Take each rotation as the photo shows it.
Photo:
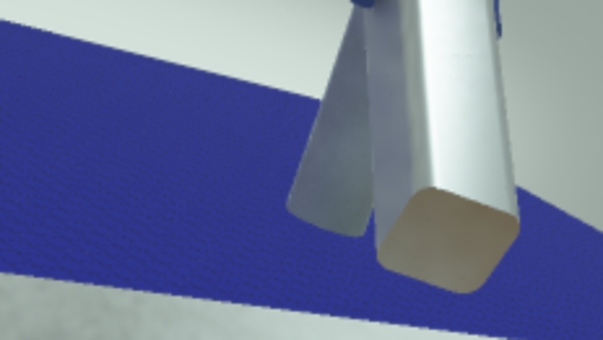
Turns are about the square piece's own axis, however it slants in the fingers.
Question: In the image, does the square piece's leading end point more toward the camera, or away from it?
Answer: toward

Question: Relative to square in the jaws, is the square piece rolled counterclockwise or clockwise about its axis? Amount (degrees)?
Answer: clockwise, 8°

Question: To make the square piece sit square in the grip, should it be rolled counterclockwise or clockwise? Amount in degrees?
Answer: counterclockwise, 8°
